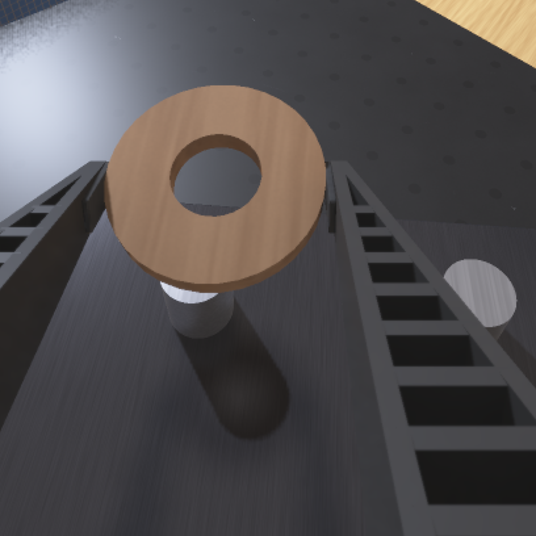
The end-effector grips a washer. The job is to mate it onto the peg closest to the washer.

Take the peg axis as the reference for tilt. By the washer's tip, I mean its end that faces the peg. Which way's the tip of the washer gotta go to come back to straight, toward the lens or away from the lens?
Toward

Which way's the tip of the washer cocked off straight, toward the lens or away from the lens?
Away

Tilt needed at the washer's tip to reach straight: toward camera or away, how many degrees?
Toward, 10°

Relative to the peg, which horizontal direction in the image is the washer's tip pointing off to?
Right

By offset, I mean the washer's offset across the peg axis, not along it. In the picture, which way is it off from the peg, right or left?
right

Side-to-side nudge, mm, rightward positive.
-8.4 mm

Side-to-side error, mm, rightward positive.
8.4 mm

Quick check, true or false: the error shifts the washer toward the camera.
True

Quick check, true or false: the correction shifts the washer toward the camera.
False
